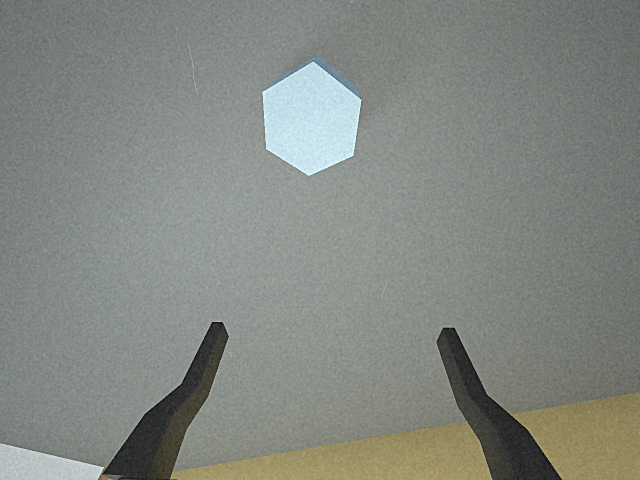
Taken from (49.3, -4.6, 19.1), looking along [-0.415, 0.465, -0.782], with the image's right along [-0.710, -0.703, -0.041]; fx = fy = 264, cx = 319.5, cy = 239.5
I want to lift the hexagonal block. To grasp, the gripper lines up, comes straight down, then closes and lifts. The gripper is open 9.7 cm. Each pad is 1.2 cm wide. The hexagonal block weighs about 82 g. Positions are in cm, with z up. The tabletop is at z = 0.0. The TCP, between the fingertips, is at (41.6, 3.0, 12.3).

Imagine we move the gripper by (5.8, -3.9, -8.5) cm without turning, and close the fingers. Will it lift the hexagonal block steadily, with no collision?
Yes

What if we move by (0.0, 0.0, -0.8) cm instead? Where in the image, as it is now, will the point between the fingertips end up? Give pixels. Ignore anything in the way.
(330, 318)

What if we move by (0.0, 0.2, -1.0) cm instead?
(328, 316)

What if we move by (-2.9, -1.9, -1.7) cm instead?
(396, 313)

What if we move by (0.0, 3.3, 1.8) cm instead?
(278, 394)
